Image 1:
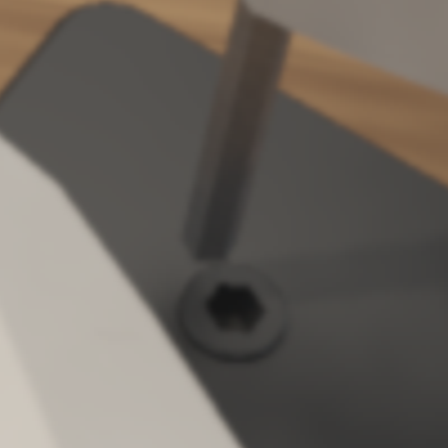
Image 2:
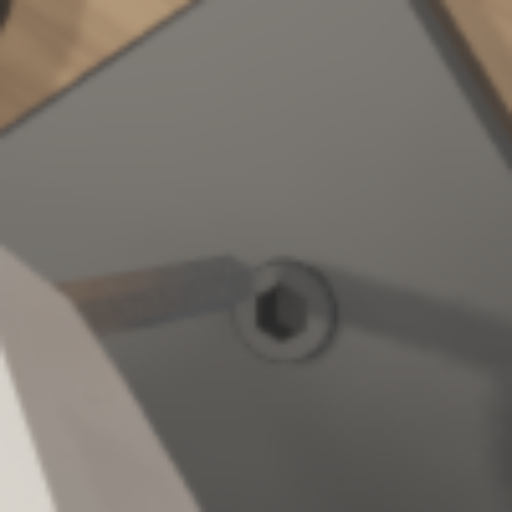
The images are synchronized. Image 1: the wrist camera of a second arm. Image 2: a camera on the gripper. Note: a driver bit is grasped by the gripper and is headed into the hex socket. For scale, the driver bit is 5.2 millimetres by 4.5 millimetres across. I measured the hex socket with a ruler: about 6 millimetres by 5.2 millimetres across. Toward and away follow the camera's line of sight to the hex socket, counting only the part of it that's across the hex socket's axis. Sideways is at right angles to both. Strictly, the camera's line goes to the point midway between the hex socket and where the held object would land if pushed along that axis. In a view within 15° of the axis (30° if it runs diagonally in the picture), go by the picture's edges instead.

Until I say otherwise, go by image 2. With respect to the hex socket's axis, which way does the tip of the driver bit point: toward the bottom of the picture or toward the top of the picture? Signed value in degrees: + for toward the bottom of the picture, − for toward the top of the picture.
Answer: 3
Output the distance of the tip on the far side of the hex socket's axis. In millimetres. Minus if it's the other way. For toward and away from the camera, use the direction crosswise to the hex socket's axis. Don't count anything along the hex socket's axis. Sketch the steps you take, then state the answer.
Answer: Image 2: tip at x=231, y=280, hex socket at x=280, y=313
Image 1: tip at x=208, y=243, hex socket at x=234, y=307
Let g be the gap along the axis, d the offset away from image 2's camera, and s the offset downward in image 2
s ≈ -4.5 mm
In image 2 it looks 3.1 mm out along the axis: 0.34 g + 0.94 d + 0.04 s = 3.1
In image 1 it looks 4.6 mm out along the axis: 0.52 g - 0.8 d - 0.29 s = 4.6
Solving: g = 7.5 mm, d = 0.8 mm
=> 0.8
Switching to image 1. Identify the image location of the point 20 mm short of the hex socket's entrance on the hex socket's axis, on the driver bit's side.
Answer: x=279, y=198
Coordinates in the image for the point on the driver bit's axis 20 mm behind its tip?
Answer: x=237, y=126
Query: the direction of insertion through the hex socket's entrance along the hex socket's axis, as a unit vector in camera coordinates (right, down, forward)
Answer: [-0.03, 0.52, 0.85]
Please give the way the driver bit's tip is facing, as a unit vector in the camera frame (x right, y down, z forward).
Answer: [0.03, 0.53, 0.85]
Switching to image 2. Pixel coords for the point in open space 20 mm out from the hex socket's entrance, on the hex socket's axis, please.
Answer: x=208, y=342
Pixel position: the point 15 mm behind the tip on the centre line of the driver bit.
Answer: x=163, y=294
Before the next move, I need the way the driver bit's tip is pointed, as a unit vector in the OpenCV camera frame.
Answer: [0.55, -0.07, 0.83]
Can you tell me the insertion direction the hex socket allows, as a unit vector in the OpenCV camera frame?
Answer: [0.51, -0.10, 0.86]
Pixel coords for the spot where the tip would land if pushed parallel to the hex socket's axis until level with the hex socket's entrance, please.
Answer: x=257, y=272
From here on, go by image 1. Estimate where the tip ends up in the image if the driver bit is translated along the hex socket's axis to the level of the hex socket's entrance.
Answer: x=193, y=282
